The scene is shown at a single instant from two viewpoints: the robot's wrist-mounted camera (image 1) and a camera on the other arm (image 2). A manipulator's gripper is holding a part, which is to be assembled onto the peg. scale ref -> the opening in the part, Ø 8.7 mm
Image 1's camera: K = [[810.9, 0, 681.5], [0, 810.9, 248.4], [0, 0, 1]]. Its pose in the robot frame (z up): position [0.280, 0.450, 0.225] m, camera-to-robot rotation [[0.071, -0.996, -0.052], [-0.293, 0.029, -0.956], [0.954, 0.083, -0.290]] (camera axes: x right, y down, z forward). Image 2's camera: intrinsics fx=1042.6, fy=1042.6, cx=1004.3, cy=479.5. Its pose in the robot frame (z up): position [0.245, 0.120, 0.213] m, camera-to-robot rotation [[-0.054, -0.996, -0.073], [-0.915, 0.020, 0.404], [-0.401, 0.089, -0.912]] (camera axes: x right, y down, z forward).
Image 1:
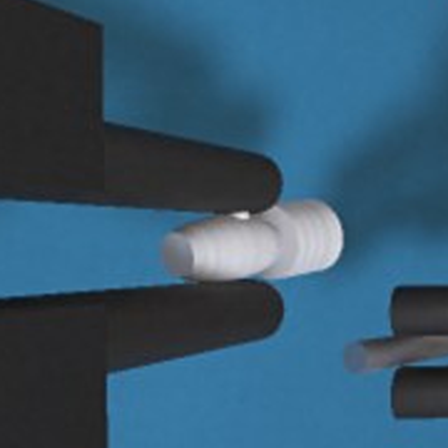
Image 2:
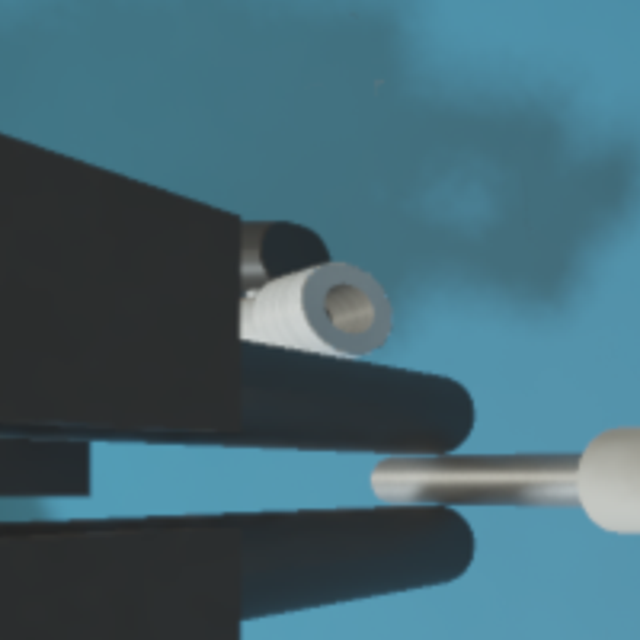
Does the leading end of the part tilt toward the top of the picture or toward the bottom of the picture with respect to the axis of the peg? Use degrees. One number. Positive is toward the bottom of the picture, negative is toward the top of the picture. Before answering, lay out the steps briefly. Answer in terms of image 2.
Leading end at (349, 308)
20 mm back along its center line: (279, 328)
If it were straight, that would be at (290, 317)
The difference has a component of 11.2 px toward the bottom of the picture
At about 5.57 px/mm, that's 11.2 / 5.57 = 2.0 mm
Its rear end leans asin(2.0 / 20) = 6° that way, so its leading end points toward the top of the picture
So: -6
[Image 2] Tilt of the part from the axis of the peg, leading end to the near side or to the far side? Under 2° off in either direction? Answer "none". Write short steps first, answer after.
Leading end at (349, 308)
20 mm back along its center line: (279, 328)
If it were straight, that would be at (290, 317)
The difference has a component of 13.2 px to the near side
At about 5.94 px/mm, that's 13.2 / 5.94 = 2.2 mm
Its rear end leans asin(2.2 / 20) = 6° that way, so its leading end points to the far side
So: Far side
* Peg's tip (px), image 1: (354, 357)
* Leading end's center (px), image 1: (314, 234)
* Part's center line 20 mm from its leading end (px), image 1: (242, 245)
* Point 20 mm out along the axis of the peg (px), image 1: (284, 369)
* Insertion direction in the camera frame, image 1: [0.40, -0.01, 0.92]
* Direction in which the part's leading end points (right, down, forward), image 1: [0.31, -0.12, 0.94]
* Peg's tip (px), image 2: (395, 479)
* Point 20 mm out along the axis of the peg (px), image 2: (332, 479)
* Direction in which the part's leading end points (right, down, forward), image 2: [0.90, -0.12, -0.42]
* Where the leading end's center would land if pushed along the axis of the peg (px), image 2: (390, 302)
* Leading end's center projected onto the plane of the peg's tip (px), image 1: (356, 235)
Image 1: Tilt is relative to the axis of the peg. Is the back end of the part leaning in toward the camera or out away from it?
toward
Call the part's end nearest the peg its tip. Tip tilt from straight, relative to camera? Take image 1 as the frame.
5° away from the camera.
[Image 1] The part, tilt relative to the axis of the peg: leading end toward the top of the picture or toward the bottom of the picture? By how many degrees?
Up, 7°
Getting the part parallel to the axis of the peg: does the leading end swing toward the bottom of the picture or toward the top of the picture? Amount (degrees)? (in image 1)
Down, 7°
